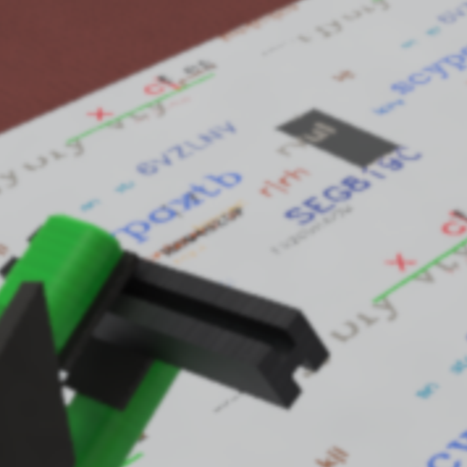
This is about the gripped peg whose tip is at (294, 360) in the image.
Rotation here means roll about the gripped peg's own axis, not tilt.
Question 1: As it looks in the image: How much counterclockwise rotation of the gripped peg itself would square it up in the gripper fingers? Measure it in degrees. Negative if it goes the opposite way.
10

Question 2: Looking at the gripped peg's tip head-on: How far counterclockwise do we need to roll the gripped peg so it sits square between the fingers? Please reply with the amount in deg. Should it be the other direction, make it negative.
10

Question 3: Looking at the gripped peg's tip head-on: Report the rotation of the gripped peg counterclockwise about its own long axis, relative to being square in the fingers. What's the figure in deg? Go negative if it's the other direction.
-10
